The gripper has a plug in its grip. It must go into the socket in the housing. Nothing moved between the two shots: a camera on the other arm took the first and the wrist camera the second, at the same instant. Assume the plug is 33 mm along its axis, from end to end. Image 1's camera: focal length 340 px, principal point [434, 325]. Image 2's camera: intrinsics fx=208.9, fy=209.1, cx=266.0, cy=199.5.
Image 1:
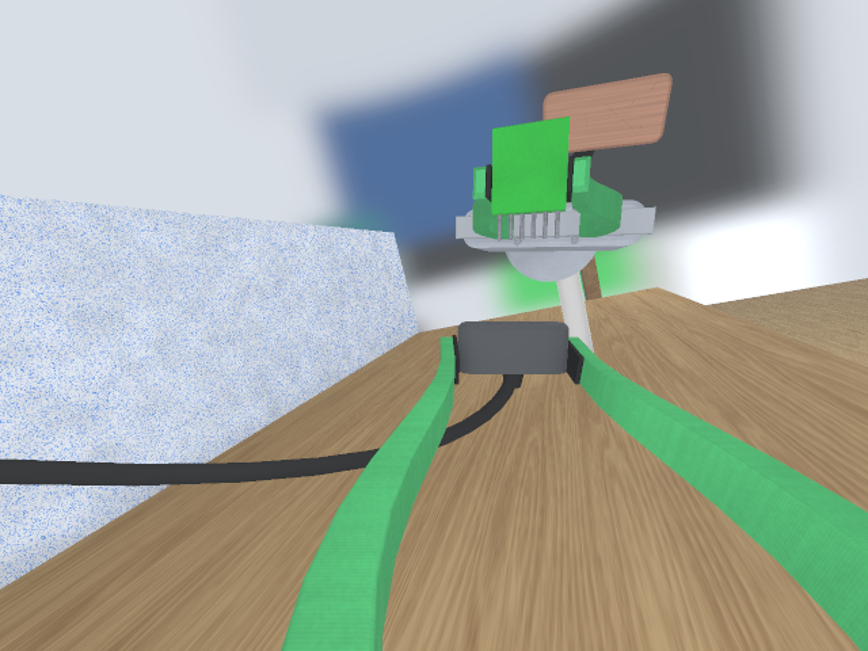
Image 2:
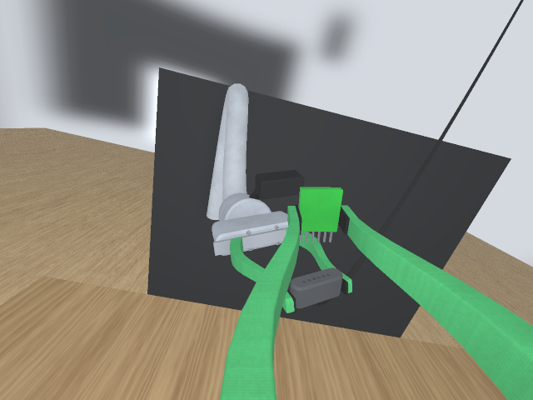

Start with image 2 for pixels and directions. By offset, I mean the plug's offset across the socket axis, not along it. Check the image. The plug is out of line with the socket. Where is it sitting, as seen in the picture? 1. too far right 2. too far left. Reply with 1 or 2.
2
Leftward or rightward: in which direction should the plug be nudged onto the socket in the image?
Rightward
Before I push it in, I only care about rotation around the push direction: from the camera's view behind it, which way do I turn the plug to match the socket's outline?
Counterclockwise
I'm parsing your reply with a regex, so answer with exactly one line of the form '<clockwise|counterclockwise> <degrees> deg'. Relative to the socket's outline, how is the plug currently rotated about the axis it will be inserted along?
clockwise 21 deg
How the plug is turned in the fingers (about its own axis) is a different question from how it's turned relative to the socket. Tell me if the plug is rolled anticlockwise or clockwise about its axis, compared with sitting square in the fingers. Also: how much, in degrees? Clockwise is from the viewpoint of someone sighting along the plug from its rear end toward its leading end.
0°
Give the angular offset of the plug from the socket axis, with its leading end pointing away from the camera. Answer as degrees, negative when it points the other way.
-1
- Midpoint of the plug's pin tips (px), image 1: [527, 239]
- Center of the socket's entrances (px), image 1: [515, 322]
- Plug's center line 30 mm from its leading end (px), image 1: [530, 136]
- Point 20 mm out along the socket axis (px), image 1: [517, 262]
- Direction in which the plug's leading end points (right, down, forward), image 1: [0.02, 0.99, 0.17]
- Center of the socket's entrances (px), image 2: [316, 277]
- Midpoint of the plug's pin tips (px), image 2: [315, 241]
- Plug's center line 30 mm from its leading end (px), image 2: [320, 194]
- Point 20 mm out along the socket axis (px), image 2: [319, 252]
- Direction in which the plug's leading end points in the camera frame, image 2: [0.00, 0.92, 0.38]
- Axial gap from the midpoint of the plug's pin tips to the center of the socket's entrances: 27.1 mm
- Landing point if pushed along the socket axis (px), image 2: [311, 277]
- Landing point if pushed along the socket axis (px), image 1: [523, 323]
